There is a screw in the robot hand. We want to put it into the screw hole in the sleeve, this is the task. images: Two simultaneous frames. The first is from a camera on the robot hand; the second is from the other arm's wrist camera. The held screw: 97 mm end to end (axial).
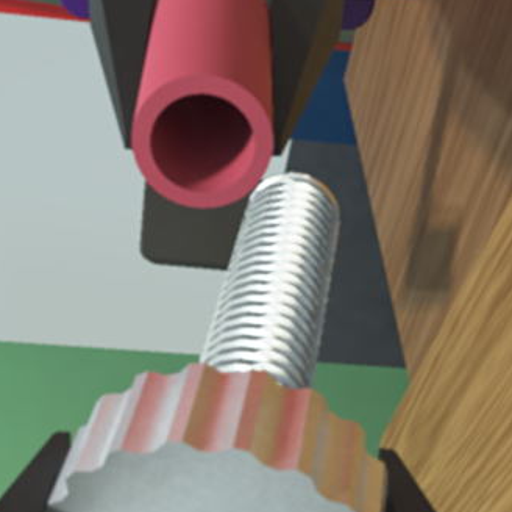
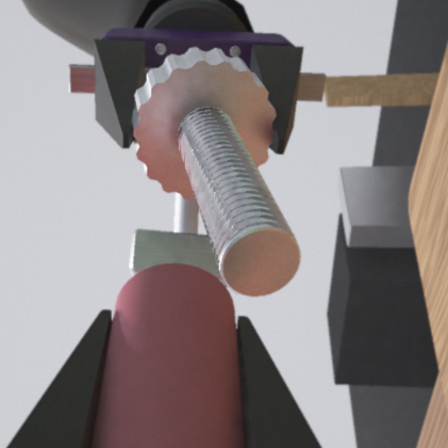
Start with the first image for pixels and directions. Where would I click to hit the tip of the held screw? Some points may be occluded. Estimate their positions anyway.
x=293, y=214
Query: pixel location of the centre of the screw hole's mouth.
x=202, y=144
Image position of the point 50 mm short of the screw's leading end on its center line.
x=258, y=361
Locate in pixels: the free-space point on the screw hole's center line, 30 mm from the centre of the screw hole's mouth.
x=195, y=223
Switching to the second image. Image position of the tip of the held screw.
x=261, y=264
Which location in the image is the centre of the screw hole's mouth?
x=174, y=314
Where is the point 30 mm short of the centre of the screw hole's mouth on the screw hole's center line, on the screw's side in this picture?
x=177, y=249
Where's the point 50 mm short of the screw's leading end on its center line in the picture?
x=222, y=174
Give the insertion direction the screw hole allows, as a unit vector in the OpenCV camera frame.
[-0.04, 0.59, -0.80]
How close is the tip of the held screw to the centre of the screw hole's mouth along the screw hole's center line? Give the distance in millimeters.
4.2 mm
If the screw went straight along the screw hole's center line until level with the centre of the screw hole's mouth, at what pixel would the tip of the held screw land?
x=262, y=274
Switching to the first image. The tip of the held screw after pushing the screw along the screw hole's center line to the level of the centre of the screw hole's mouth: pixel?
x=292, y=203
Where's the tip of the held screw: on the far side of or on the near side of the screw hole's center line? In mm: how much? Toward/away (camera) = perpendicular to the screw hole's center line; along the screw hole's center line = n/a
Far side, 13.4 mm
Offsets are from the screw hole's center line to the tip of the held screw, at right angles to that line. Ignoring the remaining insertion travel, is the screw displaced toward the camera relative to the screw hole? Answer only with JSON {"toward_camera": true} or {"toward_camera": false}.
{"toward_camera": false}
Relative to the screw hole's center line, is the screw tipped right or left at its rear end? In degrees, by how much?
Left, 9°
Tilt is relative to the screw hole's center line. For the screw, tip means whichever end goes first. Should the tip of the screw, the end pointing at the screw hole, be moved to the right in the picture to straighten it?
No
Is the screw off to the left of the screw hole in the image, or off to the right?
It's off to the right.
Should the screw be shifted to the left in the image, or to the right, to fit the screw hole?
It should be shifted to the left.
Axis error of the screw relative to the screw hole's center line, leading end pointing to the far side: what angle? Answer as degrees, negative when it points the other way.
1
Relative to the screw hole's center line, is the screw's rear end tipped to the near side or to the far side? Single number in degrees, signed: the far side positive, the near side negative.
-1
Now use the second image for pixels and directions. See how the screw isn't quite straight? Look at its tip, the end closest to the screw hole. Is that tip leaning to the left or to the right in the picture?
Right
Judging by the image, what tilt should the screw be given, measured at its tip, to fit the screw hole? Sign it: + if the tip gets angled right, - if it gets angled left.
-9°
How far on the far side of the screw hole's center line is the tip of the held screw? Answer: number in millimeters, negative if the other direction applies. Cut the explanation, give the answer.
-10.2
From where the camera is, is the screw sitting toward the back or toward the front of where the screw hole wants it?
front
